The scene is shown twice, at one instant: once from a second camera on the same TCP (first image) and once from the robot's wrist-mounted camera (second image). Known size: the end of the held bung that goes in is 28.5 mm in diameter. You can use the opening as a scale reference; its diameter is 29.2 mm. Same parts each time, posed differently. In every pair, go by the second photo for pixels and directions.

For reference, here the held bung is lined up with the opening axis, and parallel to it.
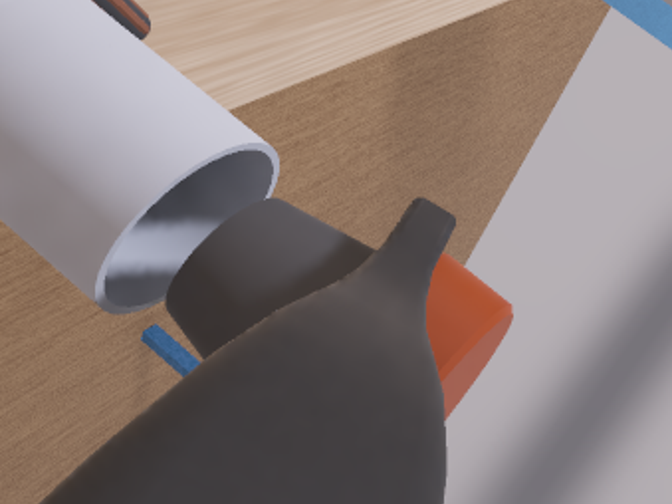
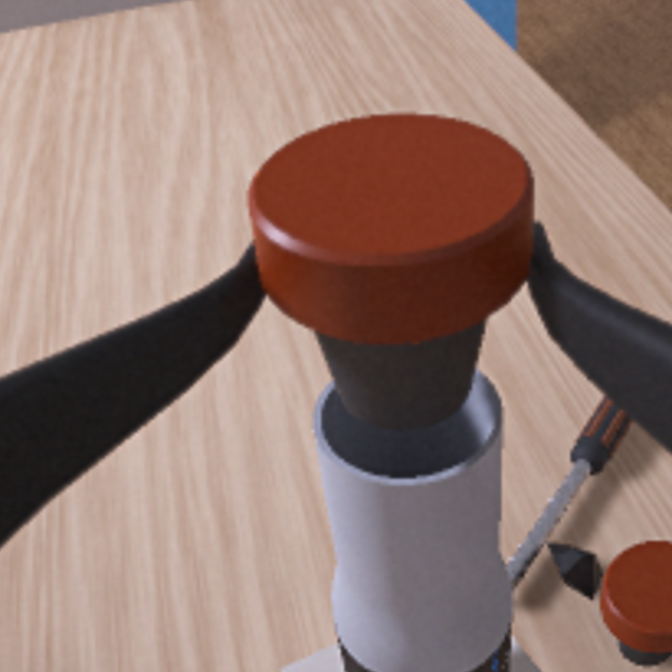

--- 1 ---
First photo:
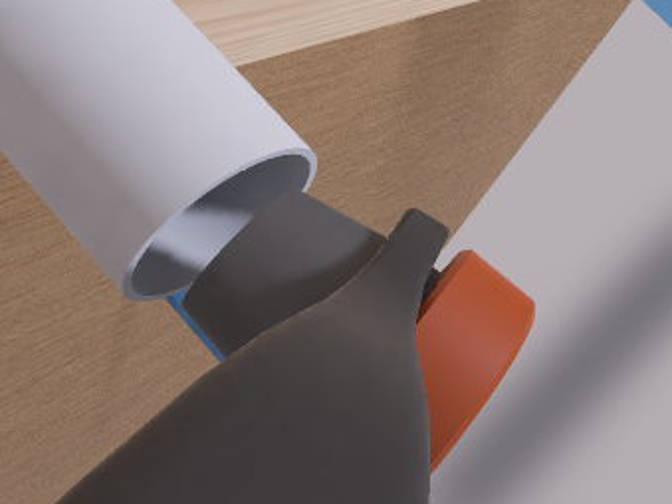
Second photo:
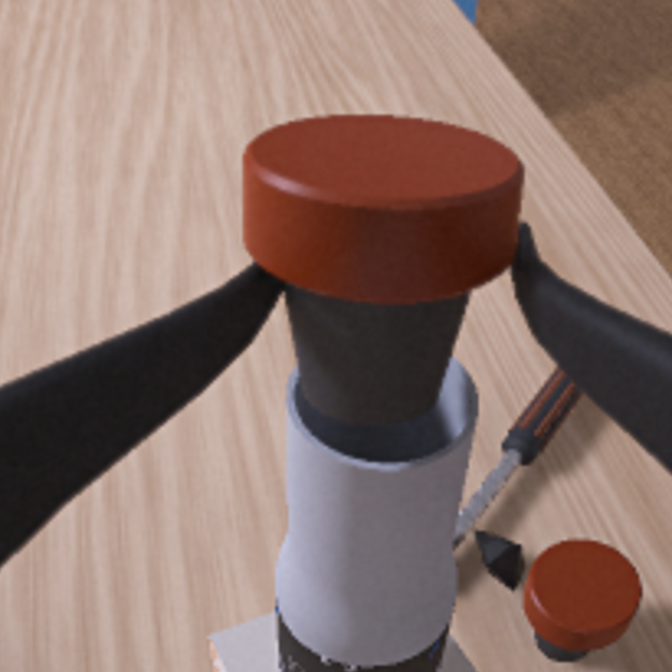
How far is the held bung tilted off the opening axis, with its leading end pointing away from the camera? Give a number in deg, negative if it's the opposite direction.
-13
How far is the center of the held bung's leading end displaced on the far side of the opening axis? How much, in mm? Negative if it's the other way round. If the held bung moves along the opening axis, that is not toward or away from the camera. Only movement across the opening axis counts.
-4
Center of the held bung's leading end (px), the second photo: (370, 387)

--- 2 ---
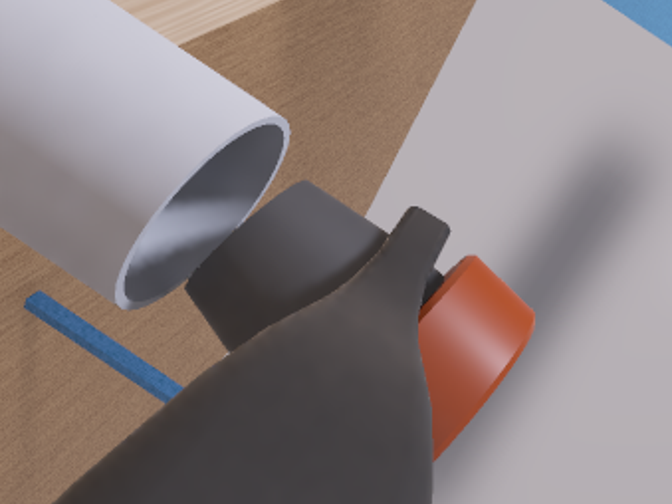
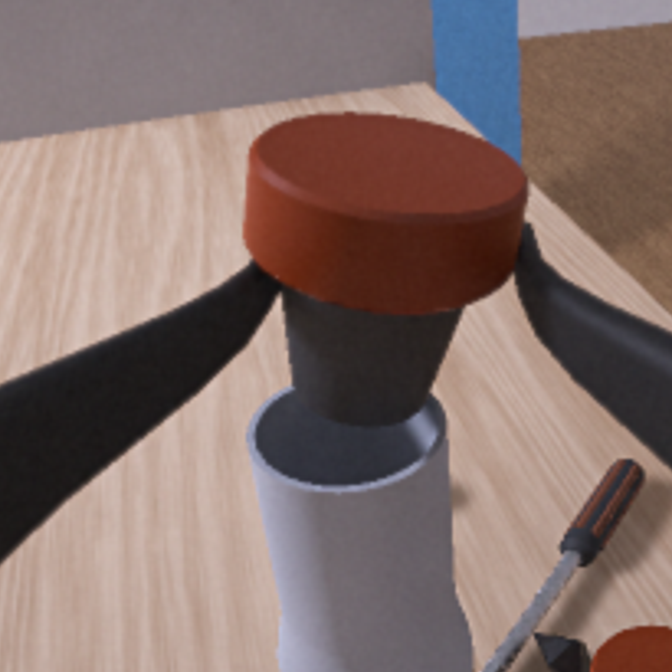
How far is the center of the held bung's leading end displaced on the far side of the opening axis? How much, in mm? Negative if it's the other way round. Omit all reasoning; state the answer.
4
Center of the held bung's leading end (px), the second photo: (360, 385)
